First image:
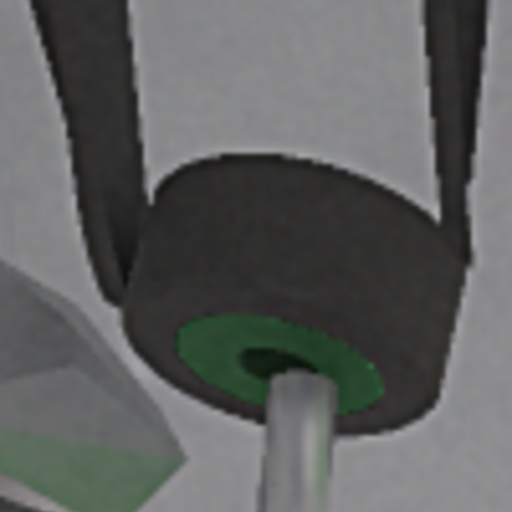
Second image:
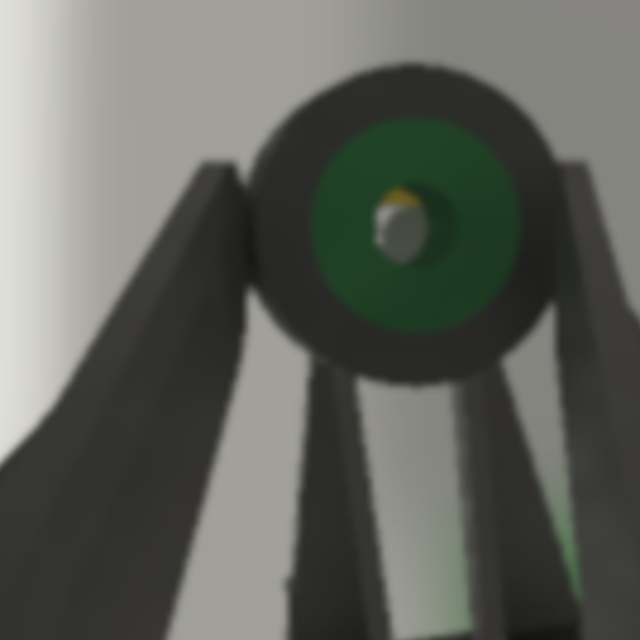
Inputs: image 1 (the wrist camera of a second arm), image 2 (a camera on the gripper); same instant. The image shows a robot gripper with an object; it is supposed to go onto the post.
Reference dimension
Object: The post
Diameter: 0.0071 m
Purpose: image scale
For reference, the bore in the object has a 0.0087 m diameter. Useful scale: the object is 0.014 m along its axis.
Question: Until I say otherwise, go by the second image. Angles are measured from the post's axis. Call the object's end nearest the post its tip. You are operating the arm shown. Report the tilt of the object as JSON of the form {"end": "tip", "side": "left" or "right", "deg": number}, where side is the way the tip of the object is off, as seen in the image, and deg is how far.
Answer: {"end": "tip", "side": "left", "deg": 8}
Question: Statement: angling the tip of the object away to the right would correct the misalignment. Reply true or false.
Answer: true
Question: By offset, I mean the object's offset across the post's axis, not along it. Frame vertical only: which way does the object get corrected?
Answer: Toward the bottom
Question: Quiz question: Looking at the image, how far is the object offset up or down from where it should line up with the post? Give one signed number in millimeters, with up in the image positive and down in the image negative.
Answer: +1.1 mm
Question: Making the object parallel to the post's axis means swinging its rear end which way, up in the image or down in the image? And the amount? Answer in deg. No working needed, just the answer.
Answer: down, 1 deg
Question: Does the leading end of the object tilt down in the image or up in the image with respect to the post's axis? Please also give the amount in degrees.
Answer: down, 1 deg
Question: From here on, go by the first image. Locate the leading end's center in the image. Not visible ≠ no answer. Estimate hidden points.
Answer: (278, 368)
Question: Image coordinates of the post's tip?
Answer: (303, 386)
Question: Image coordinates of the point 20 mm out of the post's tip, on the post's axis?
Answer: (317, 206)
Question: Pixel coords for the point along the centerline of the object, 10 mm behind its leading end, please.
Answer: (299, 280)
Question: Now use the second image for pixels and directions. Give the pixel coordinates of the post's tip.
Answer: (413, 236)
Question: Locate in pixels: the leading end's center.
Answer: (388, 227)
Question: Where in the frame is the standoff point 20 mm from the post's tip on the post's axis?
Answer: (430, 240)
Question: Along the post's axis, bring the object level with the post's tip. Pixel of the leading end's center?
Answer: (387, 226)
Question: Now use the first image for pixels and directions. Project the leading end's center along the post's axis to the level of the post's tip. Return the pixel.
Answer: (276, 391)
